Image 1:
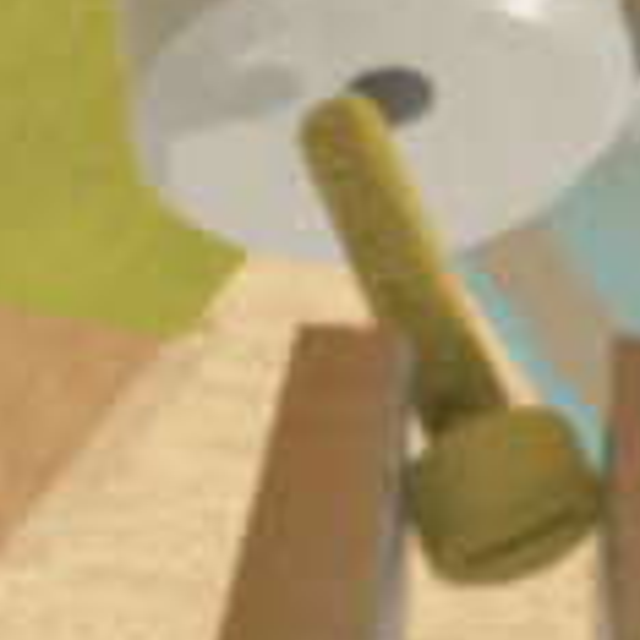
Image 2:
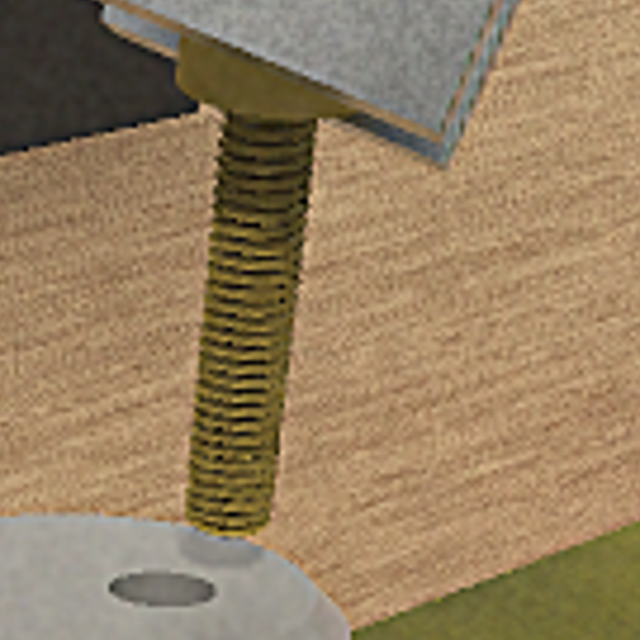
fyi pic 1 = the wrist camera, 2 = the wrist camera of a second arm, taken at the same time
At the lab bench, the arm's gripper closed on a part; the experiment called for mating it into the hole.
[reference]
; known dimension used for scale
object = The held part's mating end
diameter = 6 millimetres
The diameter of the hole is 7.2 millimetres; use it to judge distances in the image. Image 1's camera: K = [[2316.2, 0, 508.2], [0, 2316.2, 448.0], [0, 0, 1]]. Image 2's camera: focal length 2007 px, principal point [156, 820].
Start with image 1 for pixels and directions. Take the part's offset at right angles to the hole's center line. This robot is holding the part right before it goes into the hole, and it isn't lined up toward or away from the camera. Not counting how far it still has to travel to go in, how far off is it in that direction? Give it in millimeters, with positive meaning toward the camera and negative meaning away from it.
+3.8 mm

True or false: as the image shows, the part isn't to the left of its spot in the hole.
False

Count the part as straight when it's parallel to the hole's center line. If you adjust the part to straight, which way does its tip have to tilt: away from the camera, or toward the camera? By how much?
Toward the camera, 3 degrees

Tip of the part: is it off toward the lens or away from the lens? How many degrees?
Away from the lens, 3°

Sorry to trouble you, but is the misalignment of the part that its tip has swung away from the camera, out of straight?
Yes

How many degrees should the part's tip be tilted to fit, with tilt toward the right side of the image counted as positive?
11°

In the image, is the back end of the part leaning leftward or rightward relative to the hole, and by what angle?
Rightward, 11°
